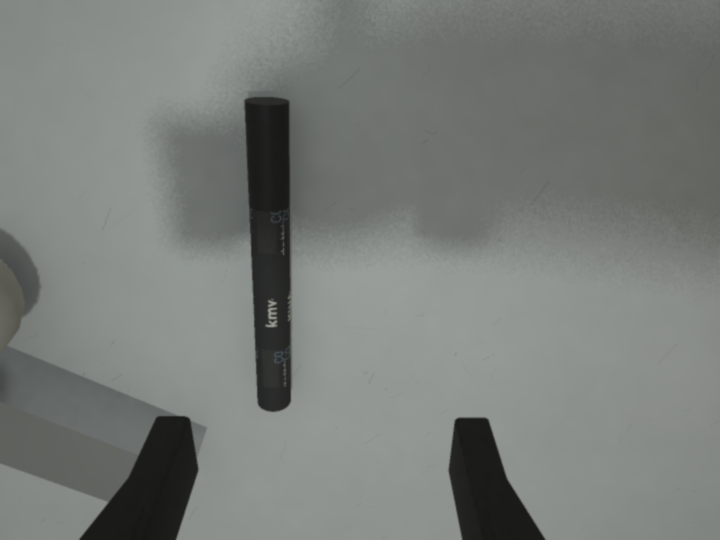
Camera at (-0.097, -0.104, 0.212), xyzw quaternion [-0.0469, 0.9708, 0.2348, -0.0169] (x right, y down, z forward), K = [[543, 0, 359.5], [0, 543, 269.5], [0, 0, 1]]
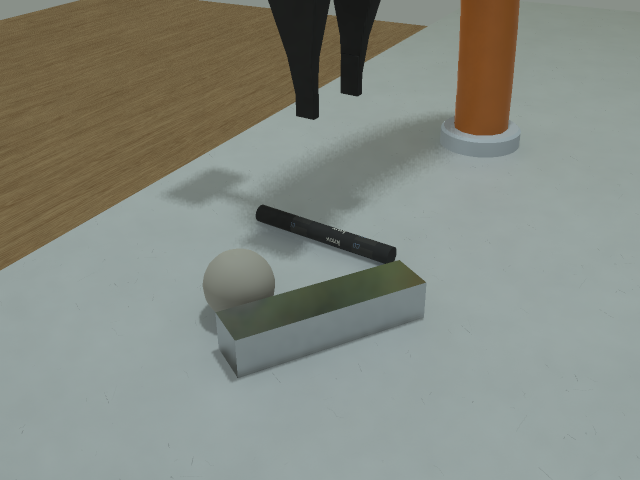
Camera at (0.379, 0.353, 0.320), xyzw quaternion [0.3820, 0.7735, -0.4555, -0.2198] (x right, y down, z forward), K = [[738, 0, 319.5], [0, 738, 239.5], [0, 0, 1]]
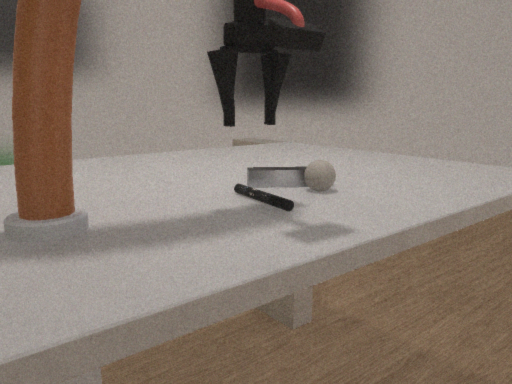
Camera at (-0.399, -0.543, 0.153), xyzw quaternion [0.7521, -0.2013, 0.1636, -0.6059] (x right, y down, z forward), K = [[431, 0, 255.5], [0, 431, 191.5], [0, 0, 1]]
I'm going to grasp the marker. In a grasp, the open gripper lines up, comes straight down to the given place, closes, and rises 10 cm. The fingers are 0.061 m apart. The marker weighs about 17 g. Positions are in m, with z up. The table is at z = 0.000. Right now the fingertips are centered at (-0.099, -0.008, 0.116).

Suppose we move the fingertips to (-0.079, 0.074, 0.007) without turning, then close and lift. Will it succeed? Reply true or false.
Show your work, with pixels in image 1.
Open fingertips: (217, 398) and (344, 398)
Their height above the table: 0.007 m
Way in: clear.
The fingers overlap it by 0.009 m from their tips.
Width at the pads: 0.015 m
Once gripped, the pads press on it head-on.
Weight: about 17 g
Center of mass: (271, 270), 0.068 m horizontally from the middle of where it's gripped
The pads can hold that.
Answer: true

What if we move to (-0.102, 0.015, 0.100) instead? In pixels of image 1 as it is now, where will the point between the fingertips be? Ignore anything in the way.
(331, 462)
